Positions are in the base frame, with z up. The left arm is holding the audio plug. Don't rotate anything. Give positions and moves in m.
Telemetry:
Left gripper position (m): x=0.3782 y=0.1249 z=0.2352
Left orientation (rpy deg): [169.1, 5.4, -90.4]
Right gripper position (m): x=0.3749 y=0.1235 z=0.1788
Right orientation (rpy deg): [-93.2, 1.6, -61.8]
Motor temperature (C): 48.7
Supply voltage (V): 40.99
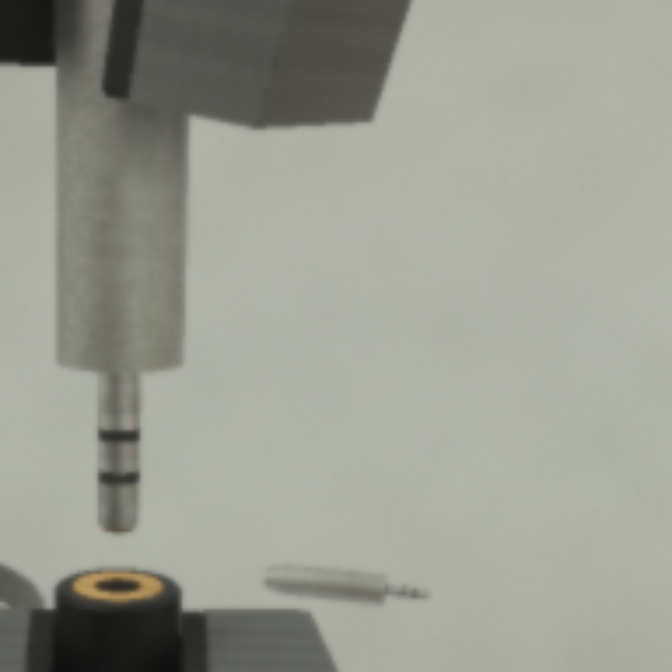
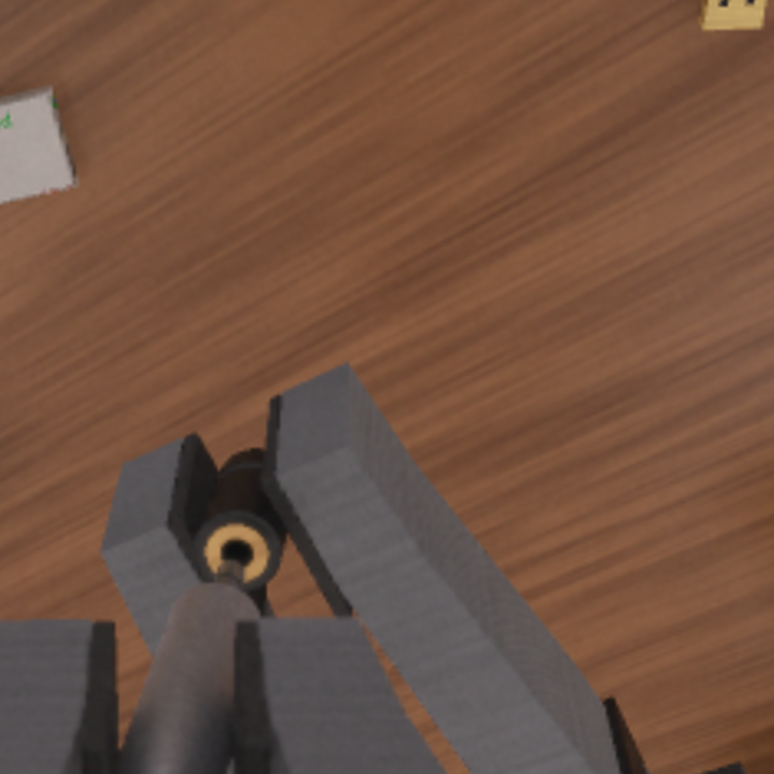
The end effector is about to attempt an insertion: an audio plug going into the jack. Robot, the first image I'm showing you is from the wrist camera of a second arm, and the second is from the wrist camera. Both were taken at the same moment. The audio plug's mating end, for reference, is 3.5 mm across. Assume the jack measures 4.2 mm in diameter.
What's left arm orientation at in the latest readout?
[169.1, 5.4, -90.4]
